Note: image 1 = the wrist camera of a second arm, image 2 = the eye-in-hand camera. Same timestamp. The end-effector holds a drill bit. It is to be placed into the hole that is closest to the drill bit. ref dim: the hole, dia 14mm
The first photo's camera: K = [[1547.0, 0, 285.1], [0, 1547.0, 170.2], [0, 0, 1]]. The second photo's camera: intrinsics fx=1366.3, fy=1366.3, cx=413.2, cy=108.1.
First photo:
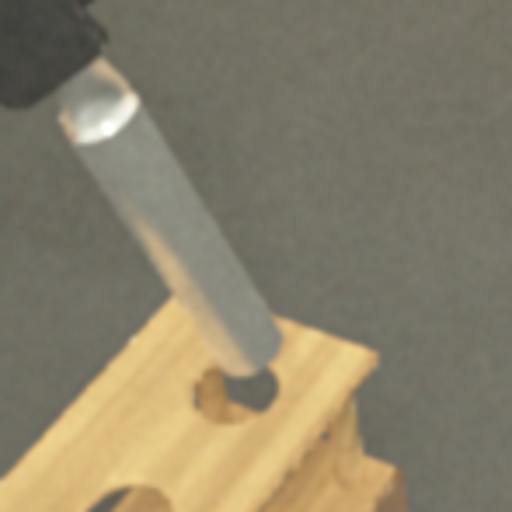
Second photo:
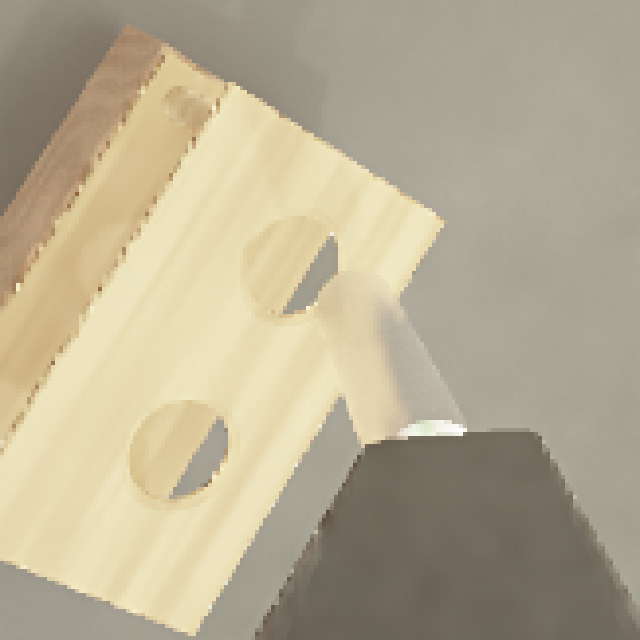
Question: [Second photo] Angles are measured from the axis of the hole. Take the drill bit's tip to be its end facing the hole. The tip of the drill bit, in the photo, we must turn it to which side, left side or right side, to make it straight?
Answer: left

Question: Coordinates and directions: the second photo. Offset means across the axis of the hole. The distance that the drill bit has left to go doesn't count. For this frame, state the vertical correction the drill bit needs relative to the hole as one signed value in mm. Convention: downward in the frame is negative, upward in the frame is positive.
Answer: +3 mm

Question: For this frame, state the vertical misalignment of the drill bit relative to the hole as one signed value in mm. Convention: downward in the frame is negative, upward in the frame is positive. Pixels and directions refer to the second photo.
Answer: -3 mm

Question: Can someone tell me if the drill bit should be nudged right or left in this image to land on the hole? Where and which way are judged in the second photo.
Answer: It should be nudged left.

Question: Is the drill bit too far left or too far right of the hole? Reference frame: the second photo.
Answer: right

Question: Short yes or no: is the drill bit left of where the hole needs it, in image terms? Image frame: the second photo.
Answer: No
